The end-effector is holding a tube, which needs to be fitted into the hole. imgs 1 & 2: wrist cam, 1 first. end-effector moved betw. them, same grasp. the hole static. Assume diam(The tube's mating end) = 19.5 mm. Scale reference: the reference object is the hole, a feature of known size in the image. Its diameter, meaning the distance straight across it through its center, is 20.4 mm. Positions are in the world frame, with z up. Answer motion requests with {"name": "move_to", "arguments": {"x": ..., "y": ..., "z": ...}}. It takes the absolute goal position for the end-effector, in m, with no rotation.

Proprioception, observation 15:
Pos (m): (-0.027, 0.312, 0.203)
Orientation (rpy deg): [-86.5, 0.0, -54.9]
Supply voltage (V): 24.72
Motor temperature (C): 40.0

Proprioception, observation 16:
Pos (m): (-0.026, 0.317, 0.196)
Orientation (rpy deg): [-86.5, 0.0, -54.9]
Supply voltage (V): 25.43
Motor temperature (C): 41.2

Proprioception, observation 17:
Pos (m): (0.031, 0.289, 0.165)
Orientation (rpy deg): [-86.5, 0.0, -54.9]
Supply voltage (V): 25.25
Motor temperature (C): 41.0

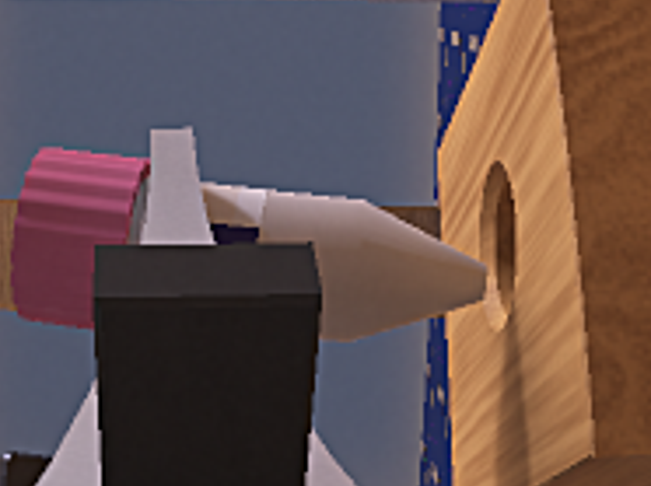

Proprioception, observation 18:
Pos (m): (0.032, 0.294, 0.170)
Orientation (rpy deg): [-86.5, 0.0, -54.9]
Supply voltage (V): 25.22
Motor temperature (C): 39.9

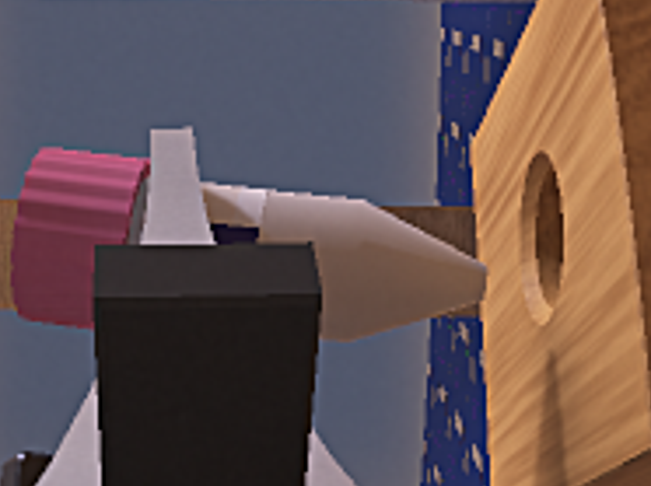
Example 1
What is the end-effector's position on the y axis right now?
0.294
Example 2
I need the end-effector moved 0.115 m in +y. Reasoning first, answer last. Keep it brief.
Now at (0.032, 0.294, 0.170)
Move by (0.000, 0.115, 0.000)
x: 0.032 + 0.000 = 0.032
y: 0.294 + 0.115 = 0.409
z: 0.170 + 0.000 = 0.170
Answer: {"name": "move_to", "arguments": {"x": 0.032, "y": 0.409, "z": 0.170}}
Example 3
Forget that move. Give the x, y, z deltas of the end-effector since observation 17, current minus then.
(0.001, 0.005, 0.005)
